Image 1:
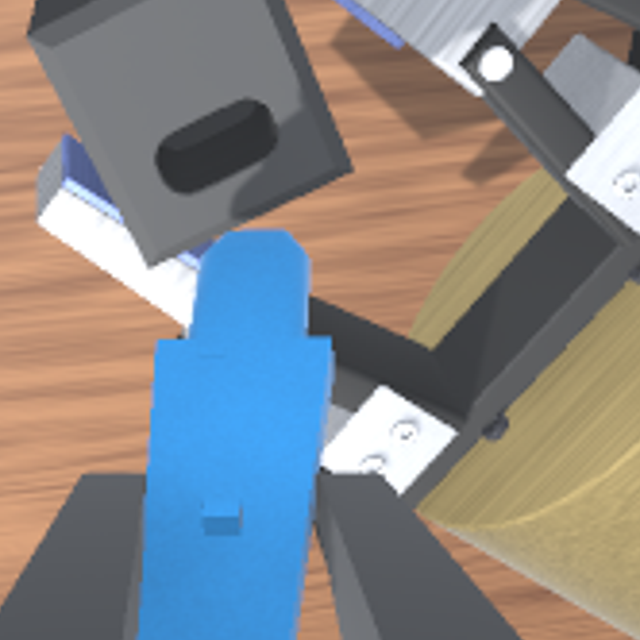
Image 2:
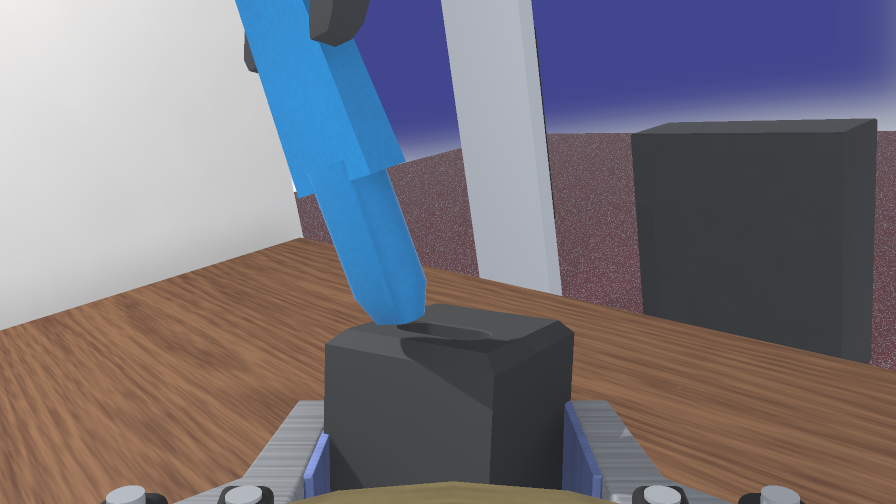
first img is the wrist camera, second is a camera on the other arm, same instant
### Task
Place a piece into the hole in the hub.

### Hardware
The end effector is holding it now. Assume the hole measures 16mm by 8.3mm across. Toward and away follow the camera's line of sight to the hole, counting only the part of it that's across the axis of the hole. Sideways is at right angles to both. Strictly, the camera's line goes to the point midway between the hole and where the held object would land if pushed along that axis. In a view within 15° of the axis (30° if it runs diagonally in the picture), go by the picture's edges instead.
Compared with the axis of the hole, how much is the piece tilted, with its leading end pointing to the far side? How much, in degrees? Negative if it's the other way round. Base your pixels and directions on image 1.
-14.6
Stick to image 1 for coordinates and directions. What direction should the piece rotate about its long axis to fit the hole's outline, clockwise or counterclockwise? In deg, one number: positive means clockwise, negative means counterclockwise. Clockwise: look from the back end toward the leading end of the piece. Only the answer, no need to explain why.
-19.1
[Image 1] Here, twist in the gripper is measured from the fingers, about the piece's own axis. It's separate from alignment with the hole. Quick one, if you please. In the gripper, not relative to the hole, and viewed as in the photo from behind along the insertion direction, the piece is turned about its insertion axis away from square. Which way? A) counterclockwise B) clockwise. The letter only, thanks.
A
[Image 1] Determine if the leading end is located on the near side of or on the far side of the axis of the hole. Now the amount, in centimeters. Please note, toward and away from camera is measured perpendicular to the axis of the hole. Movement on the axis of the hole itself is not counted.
far side, 1.25 cm
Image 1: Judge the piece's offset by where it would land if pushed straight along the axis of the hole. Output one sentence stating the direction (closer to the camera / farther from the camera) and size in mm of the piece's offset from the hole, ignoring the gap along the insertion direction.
The piece is 12.5 mm farther from the camera.
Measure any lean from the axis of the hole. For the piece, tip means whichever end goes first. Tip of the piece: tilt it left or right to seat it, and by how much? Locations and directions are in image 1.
Left by 15.9°
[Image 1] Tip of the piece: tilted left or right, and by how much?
Right by 15.9°
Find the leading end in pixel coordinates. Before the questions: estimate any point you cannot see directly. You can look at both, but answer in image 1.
(257, 243)
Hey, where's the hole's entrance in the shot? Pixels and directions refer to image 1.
(217, 147)
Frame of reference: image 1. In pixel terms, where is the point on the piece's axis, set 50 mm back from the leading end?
(225, 551)
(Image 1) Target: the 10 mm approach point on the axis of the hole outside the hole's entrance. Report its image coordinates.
(225, 169)
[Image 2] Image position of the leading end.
(400, 318)
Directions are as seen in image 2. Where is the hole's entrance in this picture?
(443, 330)
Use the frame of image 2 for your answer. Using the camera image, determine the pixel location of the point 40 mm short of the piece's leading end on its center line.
(303, 57)
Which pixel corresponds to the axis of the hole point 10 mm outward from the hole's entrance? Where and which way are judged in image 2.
(446, 270)
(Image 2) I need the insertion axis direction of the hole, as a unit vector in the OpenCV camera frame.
[-0.04, 0.99, 0.11]
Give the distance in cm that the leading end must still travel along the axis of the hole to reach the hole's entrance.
0.39 cm
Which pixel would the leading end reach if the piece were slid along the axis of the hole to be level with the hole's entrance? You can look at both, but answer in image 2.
(399, 344)
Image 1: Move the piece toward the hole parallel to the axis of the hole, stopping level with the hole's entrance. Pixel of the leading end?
(253, 233)
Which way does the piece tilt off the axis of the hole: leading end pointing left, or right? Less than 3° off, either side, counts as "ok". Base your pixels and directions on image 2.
right
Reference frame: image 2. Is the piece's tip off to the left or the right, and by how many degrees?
The right, 21.4°
